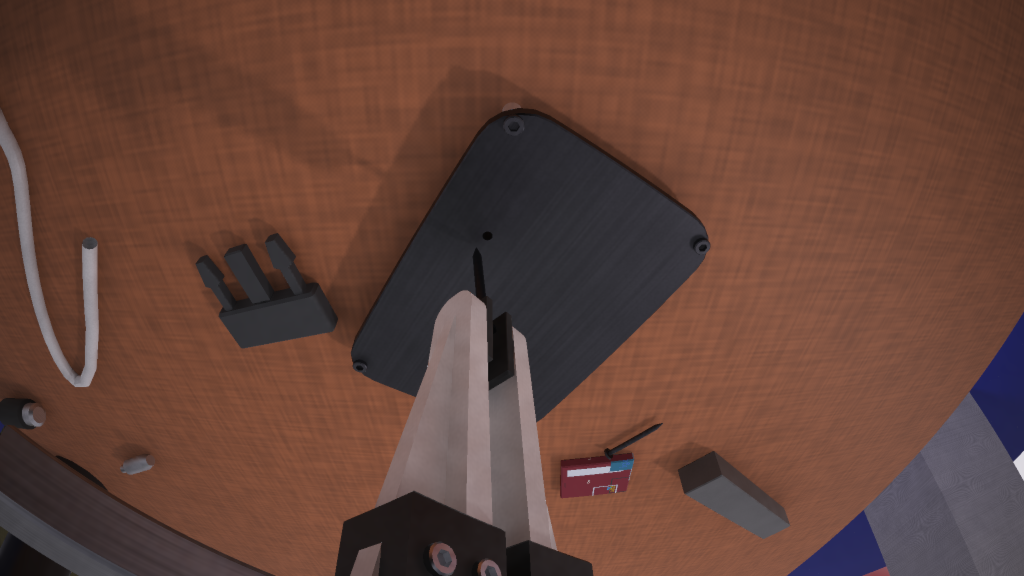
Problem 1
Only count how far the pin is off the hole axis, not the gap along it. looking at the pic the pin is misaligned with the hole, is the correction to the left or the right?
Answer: to the right

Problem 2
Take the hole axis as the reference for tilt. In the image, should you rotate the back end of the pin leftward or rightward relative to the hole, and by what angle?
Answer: Leftward, 5°

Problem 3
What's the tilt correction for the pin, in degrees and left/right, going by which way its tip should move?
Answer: 5° right

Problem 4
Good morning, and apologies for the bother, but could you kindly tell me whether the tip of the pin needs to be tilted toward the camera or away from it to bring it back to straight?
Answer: Away

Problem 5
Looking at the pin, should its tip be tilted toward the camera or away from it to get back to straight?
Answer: away

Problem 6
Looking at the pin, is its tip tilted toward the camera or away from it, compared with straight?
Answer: toward

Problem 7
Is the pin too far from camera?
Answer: Yes

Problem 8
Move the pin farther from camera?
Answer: No

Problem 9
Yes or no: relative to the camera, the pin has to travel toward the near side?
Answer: Yes
